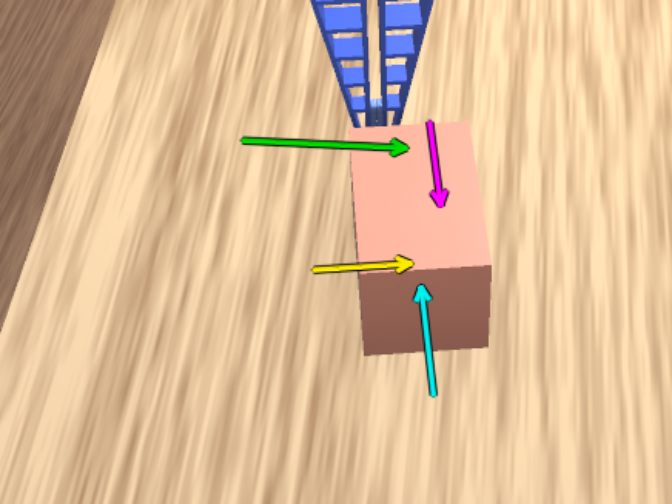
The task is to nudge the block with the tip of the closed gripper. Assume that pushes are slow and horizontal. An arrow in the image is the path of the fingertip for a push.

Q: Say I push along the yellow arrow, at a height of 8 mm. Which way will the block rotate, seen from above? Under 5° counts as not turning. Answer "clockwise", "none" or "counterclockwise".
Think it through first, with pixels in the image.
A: The push goes from (314, 269) to (410, 263).
In the image, it goes mostly right.
The center of mass is at (417, 236). Projected to the push's height, it's at (417, 263).
The push's line passes through the center of mass.
Pushing right, through the center of mass, slides it with almost no turn.
Answer: none
